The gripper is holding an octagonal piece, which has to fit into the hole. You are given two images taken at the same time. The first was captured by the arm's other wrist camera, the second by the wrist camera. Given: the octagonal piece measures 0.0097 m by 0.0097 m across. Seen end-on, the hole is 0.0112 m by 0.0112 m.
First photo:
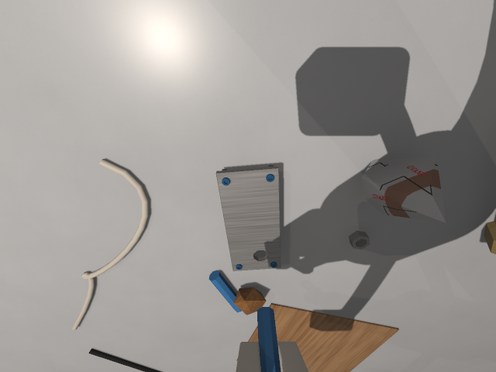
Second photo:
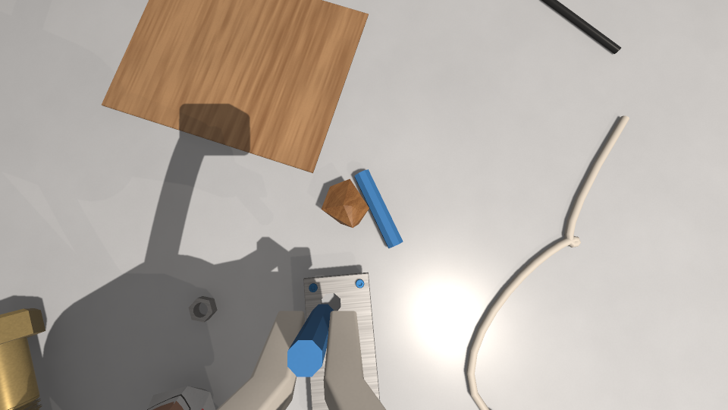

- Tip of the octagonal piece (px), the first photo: (265, 311)
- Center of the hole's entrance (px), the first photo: (260, 255)
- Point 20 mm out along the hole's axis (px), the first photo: (262, 278)
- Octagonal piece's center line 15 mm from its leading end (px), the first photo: (267, 339)
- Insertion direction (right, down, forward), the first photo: [-0.01, -0.48, 0.88]
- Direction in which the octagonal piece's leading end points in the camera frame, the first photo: [-0.01, -0.48, 0.88]
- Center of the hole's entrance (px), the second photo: (330, 303)
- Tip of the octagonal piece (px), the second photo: (323, 315)
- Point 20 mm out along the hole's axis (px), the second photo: (327, 311)
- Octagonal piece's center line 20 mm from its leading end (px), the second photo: (317, 328)
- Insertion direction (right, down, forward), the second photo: [0.00, 0.13, 0.99]
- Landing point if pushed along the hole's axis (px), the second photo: (330, 298)
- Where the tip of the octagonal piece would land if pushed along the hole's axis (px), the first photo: (261, 258)
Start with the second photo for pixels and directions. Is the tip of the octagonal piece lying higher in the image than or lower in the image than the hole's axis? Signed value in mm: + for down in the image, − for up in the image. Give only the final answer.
-3
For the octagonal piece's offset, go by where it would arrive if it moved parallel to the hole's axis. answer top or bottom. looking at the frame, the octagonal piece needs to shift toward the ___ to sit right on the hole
bottom
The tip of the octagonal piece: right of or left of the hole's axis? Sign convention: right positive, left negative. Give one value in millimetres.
0
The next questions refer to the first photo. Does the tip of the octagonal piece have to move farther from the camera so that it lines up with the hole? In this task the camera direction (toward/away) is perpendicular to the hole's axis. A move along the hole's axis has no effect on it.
No
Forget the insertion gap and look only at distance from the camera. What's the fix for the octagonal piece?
Move it toward the camera.
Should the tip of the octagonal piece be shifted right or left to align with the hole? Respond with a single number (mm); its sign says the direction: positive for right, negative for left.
0
